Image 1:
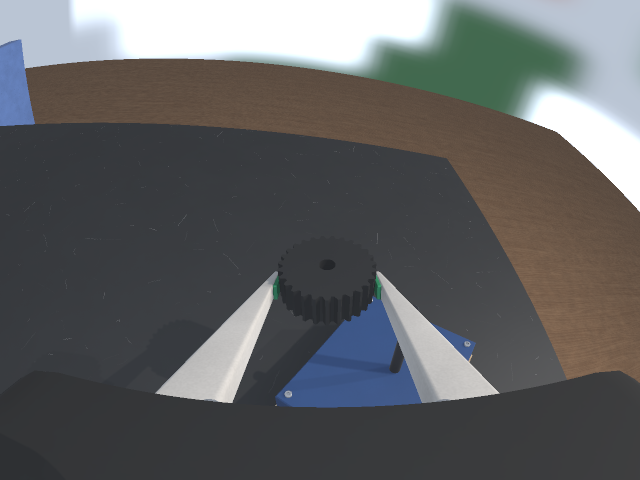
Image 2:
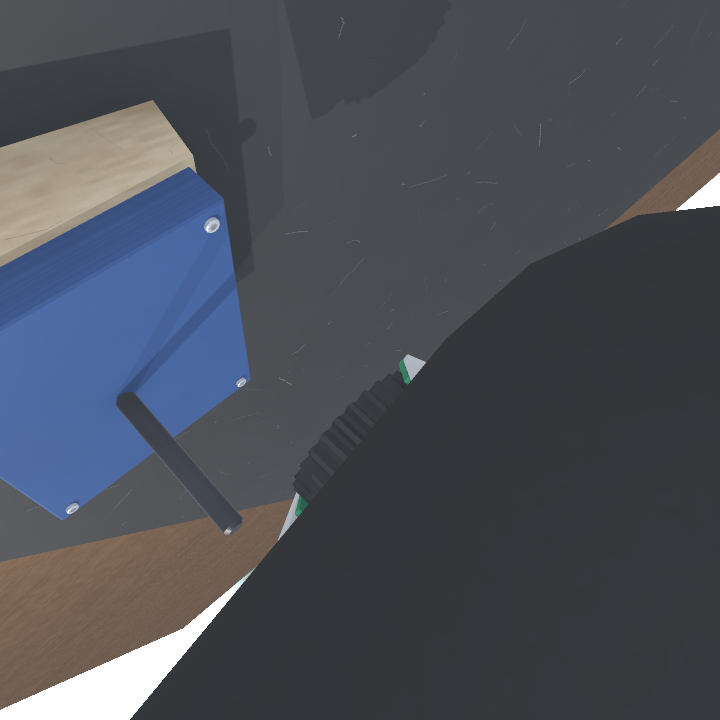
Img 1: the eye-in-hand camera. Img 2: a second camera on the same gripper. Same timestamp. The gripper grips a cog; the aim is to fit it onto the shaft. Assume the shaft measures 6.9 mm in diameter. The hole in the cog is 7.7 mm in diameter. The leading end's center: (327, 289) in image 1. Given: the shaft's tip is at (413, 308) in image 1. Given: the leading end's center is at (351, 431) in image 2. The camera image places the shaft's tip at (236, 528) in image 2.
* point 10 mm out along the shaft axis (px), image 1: (417, 293)
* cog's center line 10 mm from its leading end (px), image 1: (327, 274)
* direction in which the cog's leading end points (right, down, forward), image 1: [0.00, 0.81, 0.58]
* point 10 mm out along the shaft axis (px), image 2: (258, 555)
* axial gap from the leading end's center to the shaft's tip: 4.9 mm
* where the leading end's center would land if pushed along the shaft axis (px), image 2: (339, 419)
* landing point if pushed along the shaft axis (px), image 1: (326, 296)
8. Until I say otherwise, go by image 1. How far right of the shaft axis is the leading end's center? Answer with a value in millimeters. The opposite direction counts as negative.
-43.3
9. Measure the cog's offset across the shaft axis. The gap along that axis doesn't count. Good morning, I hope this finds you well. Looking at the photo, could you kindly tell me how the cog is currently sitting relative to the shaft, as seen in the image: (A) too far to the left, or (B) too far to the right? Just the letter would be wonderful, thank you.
A
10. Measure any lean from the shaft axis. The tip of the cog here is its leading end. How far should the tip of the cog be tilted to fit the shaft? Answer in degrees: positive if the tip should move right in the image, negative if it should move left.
-1.6°
